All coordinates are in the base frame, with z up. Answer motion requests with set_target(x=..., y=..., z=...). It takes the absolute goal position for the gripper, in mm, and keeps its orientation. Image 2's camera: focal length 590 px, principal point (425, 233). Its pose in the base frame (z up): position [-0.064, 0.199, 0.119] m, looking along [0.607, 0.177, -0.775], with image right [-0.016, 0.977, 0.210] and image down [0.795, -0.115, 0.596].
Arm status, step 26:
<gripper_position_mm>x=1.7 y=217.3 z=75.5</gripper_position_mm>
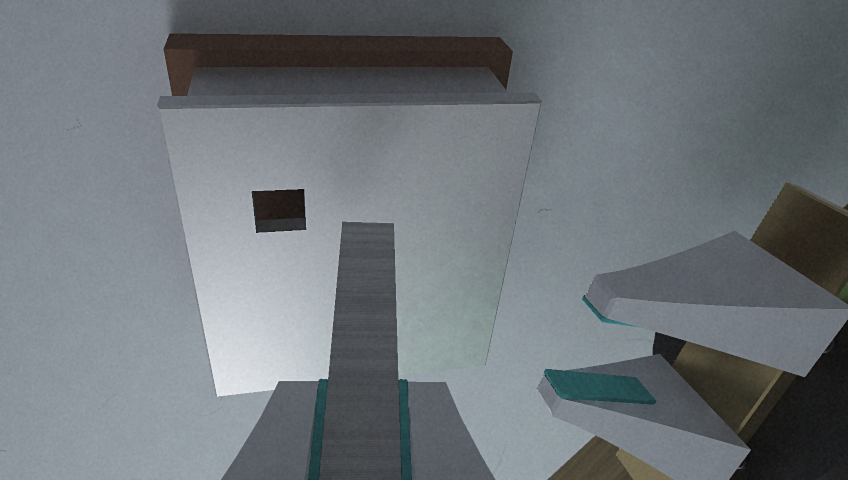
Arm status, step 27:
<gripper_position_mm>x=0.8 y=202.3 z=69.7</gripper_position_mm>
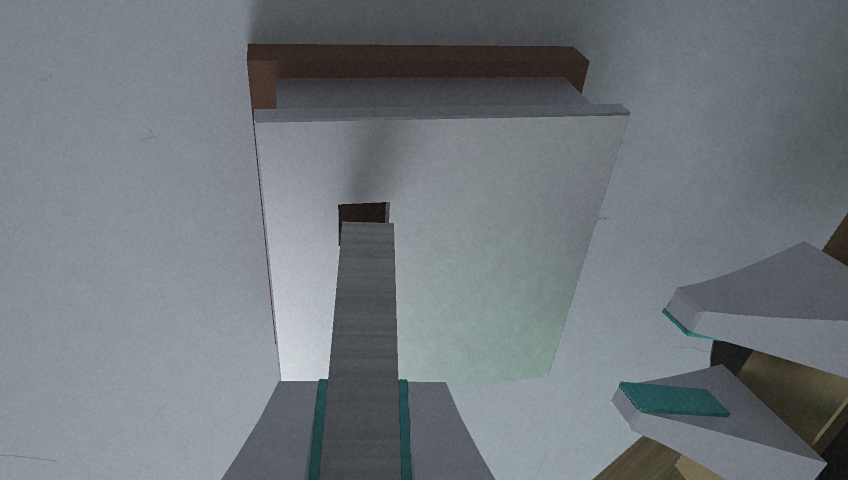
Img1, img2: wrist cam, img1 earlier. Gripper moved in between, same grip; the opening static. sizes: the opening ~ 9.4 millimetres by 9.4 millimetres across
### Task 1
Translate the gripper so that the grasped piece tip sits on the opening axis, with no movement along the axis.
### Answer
set_target(x=0.9, y=202.4, z=69.7)
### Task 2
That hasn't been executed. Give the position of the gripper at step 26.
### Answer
x=1.7 y=217.3 z=75.5
